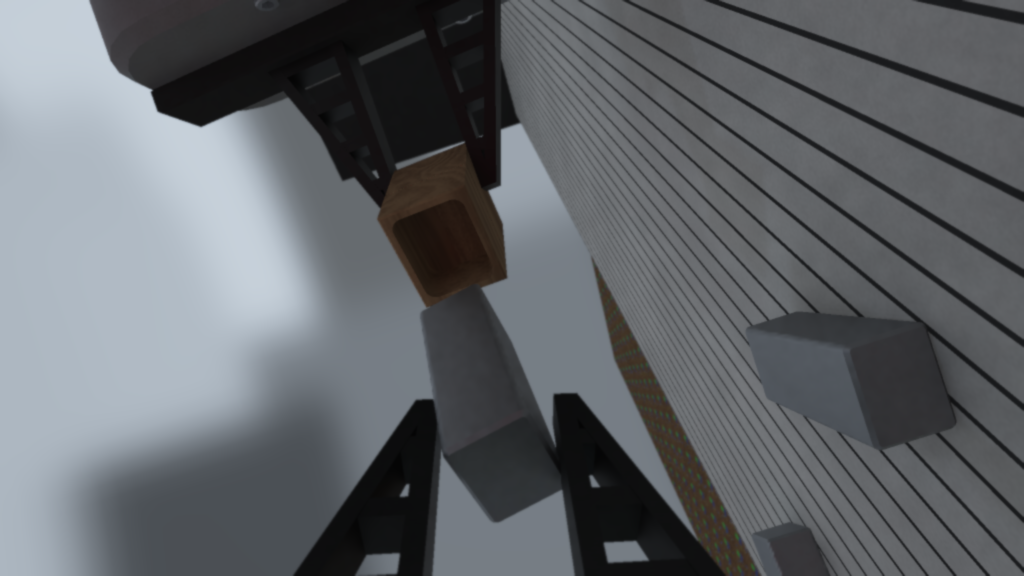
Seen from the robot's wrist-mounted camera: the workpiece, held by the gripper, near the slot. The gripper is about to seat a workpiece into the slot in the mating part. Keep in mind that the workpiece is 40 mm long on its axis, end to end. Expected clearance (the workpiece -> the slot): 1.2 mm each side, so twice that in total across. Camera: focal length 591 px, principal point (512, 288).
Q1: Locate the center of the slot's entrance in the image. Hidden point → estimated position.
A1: (444, 250)
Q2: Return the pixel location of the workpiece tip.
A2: (466, 328)
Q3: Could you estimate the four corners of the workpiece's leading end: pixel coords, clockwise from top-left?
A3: (421, 312), (475, 284), (508, 343), (458, 369)
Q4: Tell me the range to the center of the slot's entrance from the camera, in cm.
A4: 12.1 cm
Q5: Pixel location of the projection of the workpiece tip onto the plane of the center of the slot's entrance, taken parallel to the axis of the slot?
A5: (467, 300)
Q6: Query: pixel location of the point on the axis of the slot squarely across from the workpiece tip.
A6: (441, 275)
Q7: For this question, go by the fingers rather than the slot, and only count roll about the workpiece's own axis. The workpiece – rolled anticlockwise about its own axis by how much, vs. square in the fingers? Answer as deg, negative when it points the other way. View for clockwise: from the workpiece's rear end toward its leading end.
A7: 24
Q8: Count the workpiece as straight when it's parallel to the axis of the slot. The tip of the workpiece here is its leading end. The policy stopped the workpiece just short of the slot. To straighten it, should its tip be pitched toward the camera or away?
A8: Its tip should be pitched toward the camera.
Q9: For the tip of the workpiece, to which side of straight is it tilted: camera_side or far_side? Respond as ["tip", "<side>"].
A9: ["tip", "far_side"]
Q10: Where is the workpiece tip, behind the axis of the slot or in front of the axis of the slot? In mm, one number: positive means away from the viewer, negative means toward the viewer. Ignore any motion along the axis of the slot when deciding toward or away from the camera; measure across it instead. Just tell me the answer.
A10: 12
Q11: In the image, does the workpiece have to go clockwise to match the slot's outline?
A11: Yes.
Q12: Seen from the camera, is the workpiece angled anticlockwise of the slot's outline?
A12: Yes
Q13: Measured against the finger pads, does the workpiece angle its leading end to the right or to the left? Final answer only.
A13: Left
